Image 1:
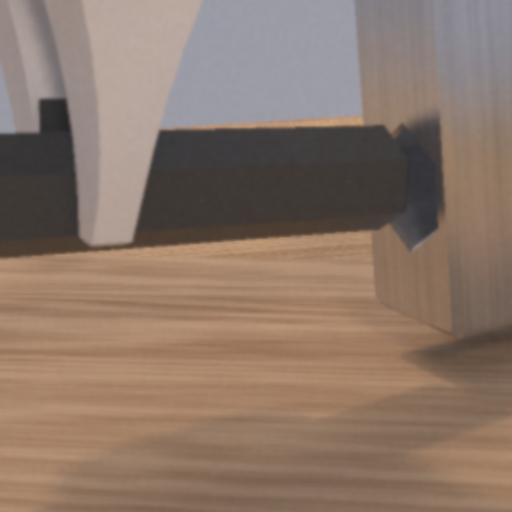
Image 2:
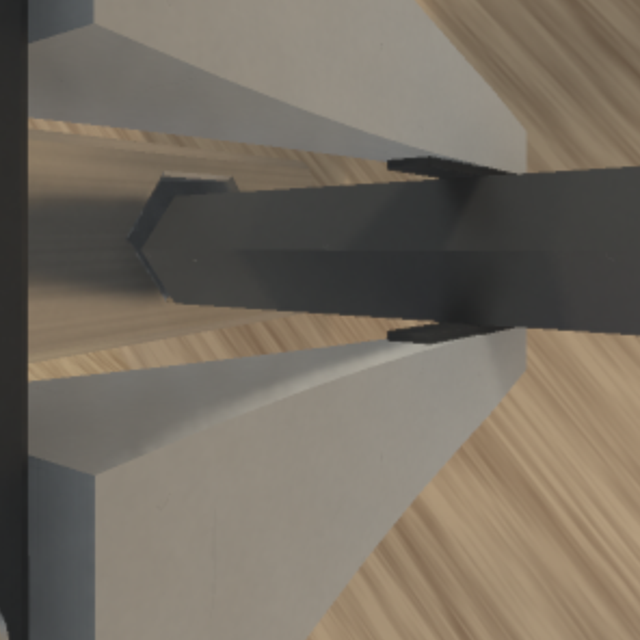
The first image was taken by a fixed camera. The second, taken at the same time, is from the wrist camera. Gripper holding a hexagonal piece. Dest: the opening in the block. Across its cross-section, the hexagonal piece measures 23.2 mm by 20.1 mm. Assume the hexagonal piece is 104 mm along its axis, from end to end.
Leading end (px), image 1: (386, 177)
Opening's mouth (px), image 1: (406, 188)
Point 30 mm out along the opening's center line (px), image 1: (280, 210)
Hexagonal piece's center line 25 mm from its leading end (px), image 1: (282, 182)
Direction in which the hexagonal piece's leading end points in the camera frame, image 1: [0.81, -0.08, 0.58]
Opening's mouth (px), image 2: (201, 236)
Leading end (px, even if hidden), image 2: (202, 250)
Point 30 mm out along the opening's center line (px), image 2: (318, 240)
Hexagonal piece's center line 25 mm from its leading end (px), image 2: (288, 250)
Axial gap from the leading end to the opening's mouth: 3 mm
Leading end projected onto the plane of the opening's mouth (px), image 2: (189, 249)
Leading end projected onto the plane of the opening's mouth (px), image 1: (400, 175)

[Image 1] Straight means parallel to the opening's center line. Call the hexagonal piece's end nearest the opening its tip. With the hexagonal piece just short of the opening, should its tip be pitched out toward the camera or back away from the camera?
Out toward the camera

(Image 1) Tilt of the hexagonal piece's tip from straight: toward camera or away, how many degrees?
Away, 3°

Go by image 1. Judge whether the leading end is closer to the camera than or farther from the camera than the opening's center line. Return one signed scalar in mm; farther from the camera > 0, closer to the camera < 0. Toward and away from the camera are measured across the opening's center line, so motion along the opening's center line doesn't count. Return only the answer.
+2

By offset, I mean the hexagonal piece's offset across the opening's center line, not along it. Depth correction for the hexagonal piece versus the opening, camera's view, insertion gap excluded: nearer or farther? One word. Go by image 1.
nearer

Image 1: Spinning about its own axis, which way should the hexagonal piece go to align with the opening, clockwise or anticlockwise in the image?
It should go anticlockwise.

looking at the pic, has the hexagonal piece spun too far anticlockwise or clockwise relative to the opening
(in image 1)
clockwise

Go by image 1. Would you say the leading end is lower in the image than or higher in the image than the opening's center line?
Higher

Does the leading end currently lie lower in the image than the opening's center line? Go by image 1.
No

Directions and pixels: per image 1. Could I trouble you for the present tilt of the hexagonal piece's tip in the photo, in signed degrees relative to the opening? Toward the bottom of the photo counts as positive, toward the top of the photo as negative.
+6°

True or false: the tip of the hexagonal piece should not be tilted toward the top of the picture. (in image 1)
False

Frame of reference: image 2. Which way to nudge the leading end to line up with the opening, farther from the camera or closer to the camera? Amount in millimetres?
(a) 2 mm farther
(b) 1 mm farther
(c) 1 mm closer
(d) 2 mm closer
a

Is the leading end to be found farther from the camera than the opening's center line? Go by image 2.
No
